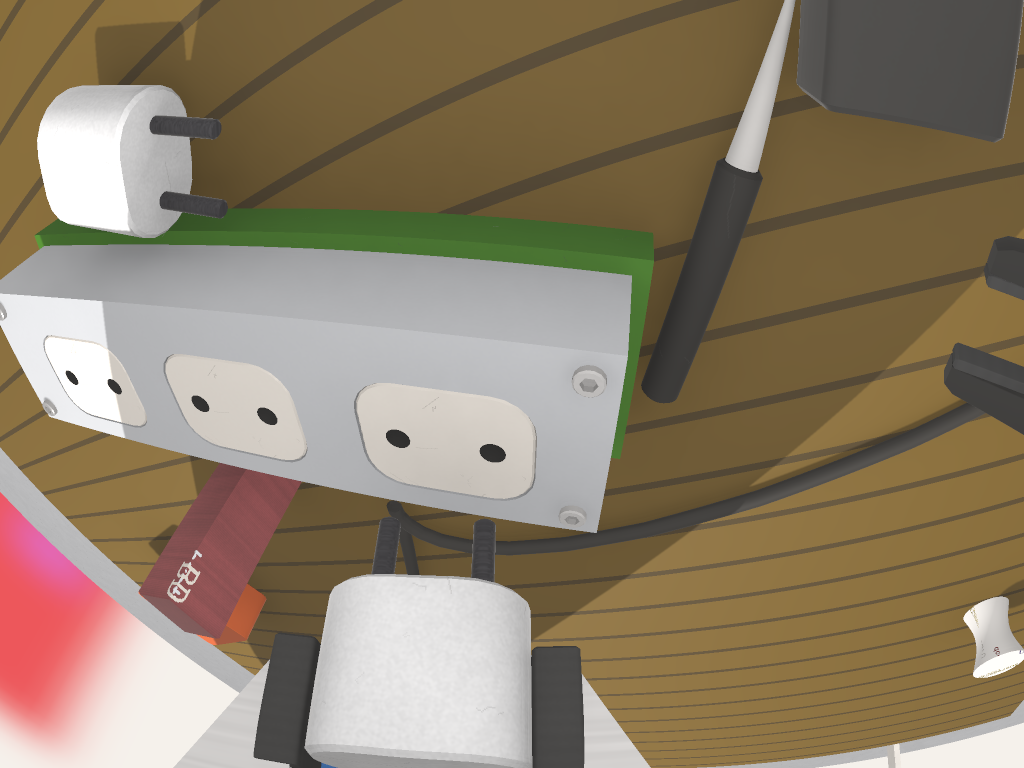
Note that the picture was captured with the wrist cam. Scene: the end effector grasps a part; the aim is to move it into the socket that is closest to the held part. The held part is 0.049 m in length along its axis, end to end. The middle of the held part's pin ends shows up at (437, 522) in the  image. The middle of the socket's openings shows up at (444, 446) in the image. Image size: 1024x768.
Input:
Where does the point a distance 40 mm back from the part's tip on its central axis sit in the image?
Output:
(420, 718)
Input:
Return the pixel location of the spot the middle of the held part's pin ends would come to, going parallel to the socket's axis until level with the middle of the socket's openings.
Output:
(448, 491)
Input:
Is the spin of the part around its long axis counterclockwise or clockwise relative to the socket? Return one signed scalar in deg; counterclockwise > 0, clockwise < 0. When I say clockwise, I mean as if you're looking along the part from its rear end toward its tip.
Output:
0.0
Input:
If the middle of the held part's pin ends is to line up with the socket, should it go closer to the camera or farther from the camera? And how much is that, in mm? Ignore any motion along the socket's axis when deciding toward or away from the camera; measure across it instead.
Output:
closer, 13.2 mm
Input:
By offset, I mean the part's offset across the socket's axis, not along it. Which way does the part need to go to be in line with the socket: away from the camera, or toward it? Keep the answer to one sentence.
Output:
It needs to go toward the camera.
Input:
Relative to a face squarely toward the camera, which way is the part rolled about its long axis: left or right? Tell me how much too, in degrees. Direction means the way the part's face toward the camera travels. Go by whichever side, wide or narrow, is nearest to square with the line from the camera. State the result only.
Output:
left, 9.0°
